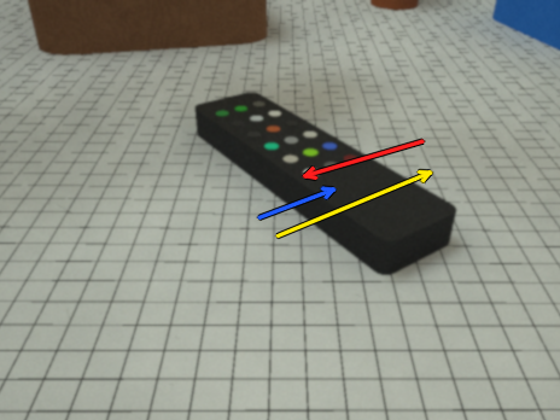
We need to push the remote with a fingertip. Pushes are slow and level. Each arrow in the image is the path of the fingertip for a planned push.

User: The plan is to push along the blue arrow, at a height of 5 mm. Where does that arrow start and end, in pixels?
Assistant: From (259, 217) to (333, 189)

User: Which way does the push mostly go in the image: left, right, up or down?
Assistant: right

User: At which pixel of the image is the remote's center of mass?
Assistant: (305, 164)

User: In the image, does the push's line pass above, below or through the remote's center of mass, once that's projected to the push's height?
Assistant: Below it

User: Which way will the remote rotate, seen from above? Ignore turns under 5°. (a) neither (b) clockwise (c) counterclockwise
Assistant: c
